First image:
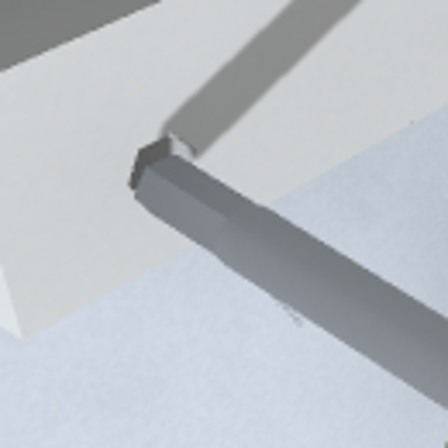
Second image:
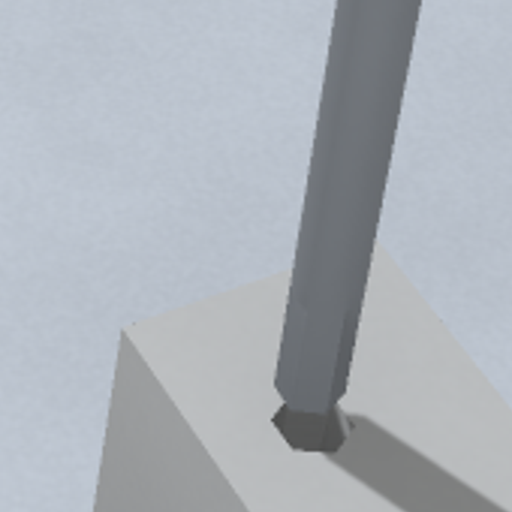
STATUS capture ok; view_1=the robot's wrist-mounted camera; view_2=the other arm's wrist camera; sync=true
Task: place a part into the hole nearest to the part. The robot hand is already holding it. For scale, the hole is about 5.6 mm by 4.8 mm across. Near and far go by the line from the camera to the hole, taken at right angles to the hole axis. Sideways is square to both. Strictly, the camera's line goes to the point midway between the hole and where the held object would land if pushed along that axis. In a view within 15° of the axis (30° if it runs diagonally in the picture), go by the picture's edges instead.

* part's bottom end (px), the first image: (161, 182)
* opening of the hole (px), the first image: (162, 167)
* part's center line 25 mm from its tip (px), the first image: (386, 324)
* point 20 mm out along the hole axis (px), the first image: (345, 265)
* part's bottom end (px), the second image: (309, 391)
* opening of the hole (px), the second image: (312, 423)
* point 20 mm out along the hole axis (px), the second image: (365, 214)
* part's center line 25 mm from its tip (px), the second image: (359, 111)
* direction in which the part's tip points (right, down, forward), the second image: [0.01, 0.66, 0.76]
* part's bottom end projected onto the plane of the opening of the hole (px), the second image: (304, 409)
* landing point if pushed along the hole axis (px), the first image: (146, 174)

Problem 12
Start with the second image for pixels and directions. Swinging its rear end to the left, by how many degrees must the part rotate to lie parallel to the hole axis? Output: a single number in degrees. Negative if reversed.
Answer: -2

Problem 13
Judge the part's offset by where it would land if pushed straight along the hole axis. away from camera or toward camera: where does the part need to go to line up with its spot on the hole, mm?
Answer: toward camera, 1.0 mm

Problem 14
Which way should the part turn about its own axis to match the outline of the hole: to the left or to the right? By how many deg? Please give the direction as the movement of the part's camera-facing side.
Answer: right, 4°

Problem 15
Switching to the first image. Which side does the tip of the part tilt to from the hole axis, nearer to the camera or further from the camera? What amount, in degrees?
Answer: 0°
